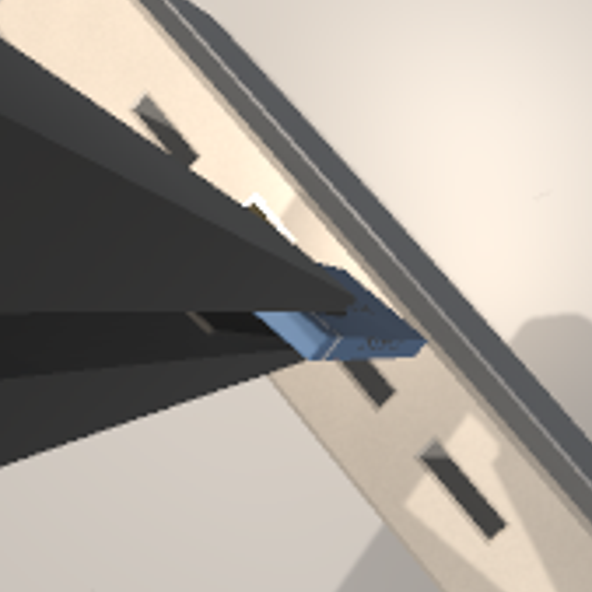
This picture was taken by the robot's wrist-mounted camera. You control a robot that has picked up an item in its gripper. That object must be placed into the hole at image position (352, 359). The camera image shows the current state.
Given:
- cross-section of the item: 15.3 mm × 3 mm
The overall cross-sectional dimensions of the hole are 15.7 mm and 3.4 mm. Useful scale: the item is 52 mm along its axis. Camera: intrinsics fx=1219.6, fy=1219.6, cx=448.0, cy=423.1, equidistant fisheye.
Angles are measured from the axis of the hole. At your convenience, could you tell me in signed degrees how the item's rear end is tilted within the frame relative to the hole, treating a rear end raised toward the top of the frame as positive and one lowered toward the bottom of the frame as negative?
-3.2°
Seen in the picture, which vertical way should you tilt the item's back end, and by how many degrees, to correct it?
Up, 3.2°
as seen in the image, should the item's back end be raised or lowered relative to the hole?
it should be raised.
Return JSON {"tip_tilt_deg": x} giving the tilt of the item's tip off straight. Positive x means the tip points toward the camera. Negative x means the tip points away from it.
{"tip_tilt_deg": -8.7}
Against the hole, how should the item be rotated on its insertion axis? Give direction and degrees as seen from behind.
Clockwise 7.4°
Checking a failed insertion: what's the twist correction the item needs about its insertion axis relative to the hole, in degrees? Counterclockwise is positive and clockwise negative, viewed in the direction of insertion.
-7.4°
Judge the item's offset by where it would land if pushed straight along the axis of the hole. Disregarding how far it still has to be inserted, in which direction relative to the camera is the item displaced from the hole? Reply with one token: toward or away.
toward
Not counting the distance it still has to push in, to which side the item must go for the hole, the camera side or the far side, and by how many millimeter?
To the far side, 5.8 mm.
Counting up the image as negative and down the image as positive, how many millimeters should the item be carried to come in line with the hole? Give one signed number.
+7.3 mm
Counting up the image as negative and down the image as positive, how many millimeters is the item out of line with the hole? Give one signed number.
-7.3 mm
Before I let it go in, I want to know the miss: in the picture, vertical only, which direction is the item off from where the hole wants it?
Up
